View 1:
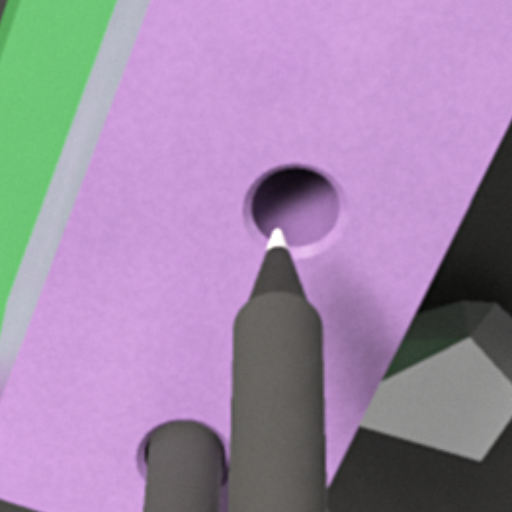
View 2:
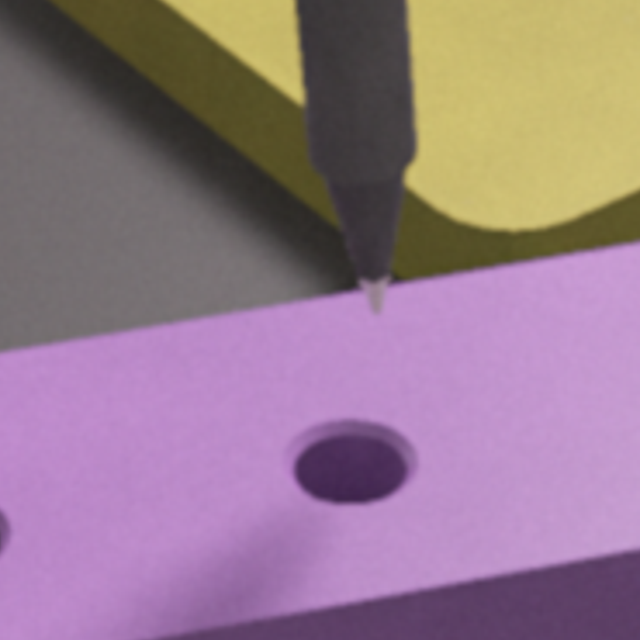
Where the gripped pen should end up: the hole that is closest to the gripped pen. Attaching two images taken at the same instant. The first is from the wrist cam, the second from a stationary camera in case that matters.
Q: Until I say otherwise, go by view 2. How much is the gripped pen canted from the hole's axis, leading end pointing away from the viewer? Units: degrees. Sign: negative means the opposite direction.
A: 4
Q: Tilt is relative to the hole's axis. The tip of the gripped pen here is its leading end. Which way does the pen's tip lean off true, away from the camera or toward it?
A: Away
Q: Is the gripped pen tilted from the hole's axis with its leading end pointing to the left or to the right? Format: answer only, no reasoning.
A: Right
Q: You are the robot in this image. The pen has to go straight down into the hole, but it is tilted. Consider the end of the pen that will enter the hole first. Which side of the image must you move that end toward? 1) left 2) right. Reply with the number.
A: 1
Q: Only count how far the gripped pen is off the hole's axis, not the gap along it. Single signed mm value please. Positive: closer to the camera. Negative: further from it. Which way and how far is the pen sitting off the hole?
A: -3.5
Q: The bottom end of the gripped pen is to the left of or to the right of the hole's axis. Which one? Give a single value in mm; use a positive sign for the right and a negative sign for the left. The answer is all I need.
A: 1.9
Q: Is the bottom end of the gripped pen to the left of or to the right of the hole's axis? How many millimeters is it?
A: Right, 1.9 mm
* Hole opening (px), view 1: [295, 211]
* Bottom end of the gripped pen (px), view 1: [277, 232]
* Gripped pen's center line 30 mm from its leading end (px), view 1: [277, 441]
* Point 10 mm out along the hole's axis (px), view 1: [295, 262]
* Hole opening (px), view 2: [350, 461]
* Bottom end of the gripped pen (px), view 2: [377, 311]
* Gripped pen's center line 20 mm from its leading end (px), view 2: [358, 89]
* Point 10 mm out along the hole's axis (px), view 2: [350, 353]
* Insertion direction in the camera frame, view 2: [0.02, 0.76, 0.65]
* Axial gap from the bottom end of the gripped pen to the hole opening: 11.2 mm
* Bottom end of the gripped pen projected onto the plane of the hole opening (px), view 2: [375, 432]
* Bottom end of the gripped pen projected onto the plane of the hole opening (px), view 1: [278, 177]
